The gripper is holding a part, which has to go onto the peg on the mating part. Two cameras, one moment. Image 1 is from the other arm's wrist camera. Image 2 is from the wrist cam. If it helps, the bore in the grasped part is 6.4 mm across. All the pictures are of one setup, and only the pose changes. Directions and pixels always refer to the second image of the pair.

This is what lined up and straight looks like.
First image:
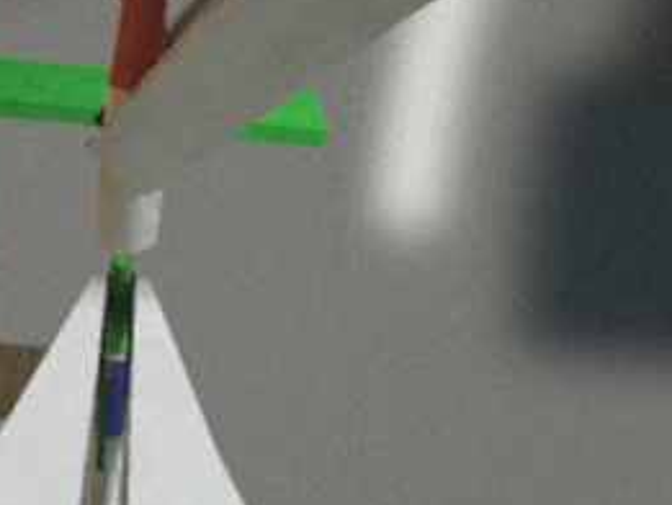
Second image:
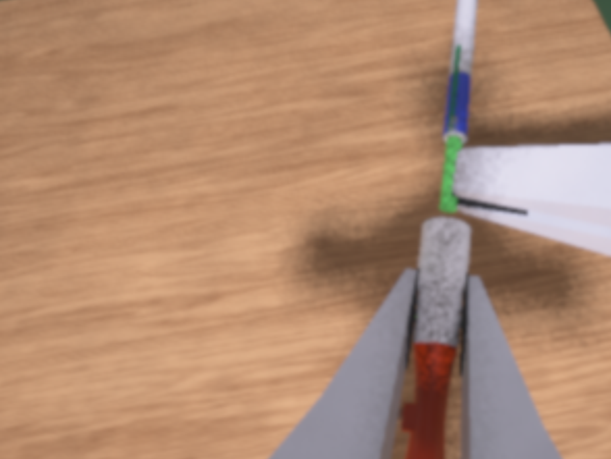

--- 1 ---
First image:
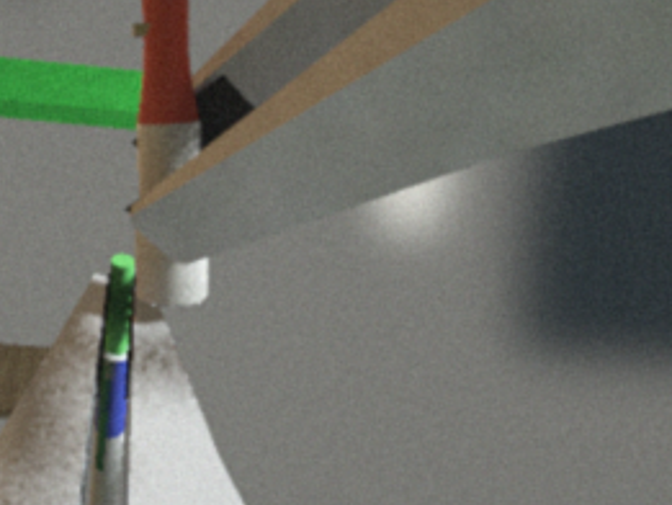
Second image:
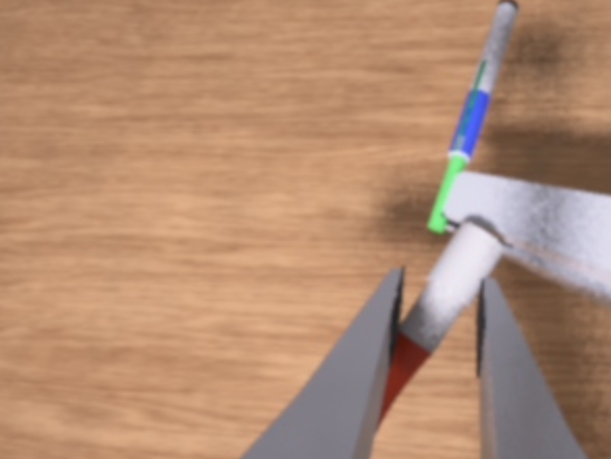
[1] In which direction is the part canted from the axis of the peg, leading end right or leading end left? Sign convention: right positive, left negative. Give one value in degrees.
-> 16

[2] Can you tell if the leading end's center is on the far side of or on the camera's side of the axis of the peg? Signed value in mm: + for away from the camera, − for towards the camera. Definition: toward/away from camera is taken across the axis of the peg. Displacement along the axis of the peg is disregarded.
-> -12.8
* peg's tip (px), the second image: (436, 227)
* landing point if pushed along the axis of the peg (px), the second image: (485, 229)
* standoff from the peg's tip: 2.6 mm

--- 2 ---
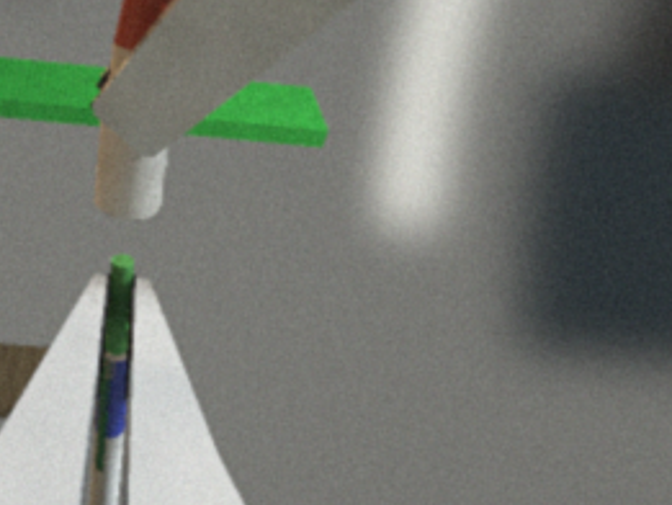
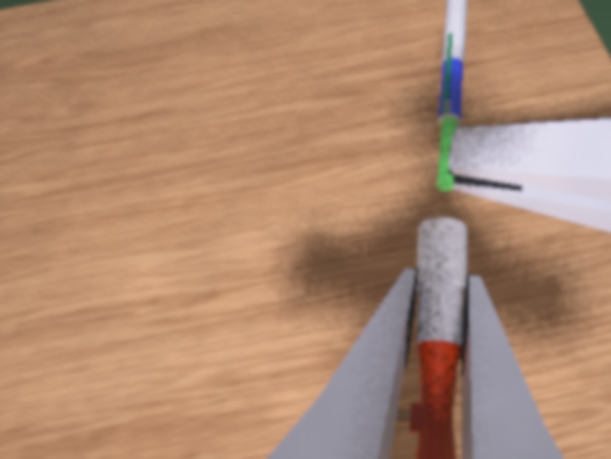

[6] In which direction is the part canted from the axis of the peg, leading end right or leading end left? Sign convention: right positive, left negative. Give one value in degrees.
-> -2

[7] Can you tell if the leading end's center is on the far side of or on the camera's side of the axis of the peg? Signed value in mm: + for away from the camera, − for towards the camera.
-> 0.1
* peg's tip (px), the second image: (445, 186)
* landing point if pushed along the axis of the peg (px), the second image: (445, 186)
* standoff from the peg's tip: 16.6 mm

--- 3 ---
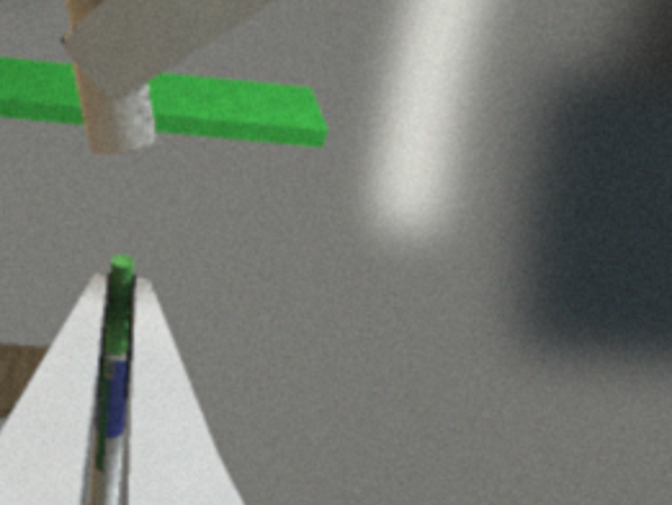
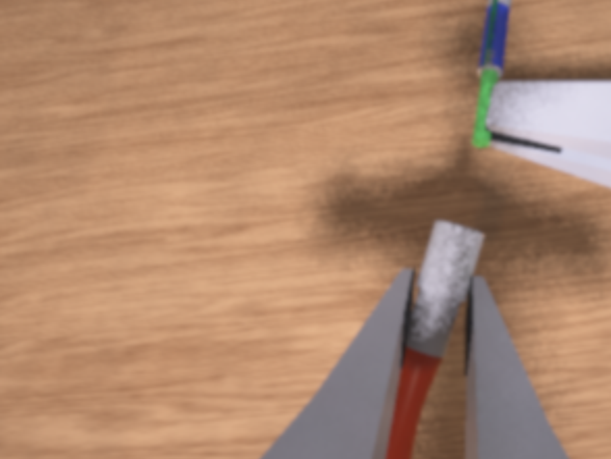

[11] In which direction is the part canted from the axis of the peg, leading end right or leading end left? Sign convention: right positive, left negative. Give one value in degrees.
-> 8

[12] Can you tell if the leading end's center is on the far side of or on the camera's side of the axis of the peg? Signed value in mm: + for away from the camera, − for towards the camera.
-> 2.2
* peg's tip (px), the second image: (480, 143)
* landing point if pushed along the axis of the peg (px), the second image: (471, 145)
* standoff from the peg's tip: 30.8 mm

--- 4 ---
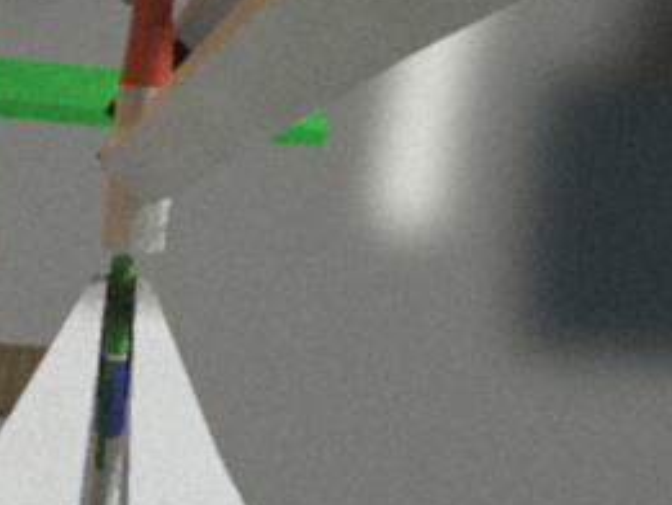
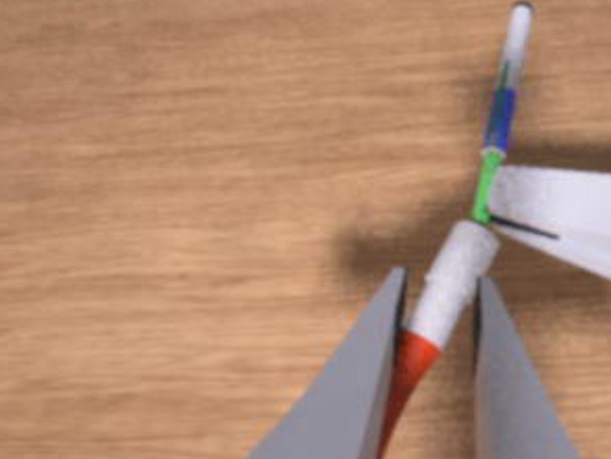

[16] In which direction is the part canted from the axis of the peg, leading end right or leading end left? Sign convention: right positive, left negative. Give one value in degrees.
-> 15

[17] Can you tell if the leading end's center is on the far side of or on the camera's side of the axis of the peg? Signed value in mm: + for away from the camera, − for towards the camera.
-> -2.0
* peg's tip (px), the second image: (478, 224)
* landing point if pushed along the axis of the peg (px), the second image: (479, 222)
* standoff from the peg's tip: 5.0 mm

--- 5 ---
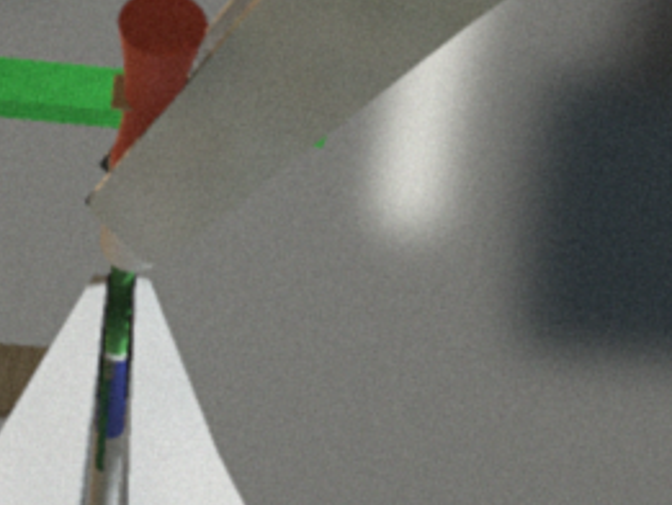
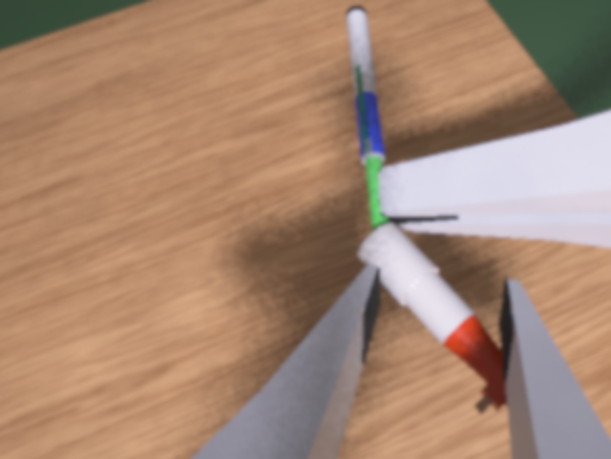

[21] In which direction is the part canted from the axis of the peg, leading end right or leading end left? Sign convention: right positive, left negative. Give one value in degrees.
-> -34

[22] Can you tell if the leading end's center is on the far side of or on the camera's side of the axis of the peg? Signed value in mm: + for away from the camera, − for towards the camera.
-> -1.9
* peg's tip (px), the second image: (381, 230)
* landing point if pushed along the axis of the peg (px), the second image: (375, 228)
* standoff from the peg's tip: 4.5 mm
